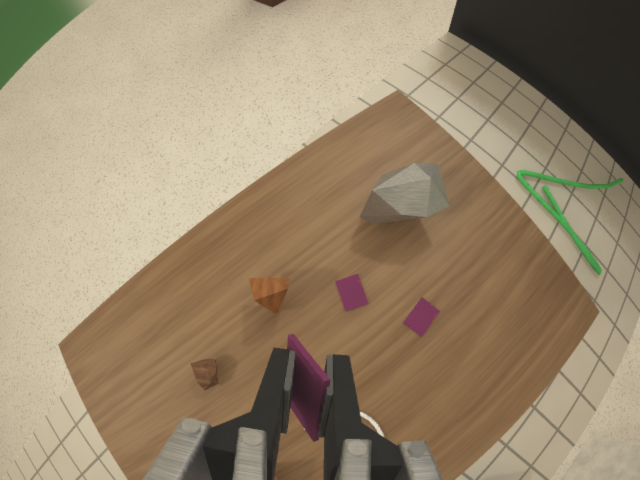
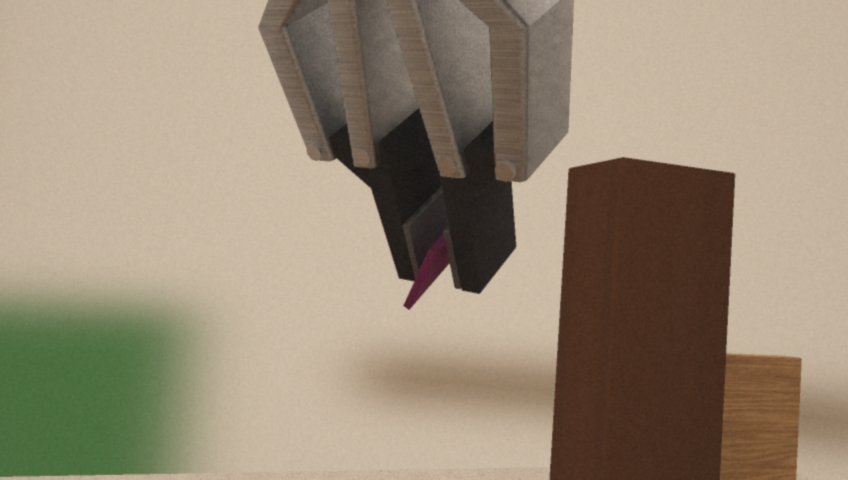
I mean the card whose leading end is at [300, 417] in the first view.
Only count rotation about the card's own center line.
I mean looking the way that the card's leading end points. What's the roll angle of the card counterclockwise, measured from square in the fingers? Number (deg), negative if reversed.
31.6
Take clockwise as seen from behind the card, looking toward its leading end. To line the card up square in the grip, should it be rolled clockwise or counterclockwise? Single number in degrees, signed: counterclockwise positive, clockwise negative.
-31.6
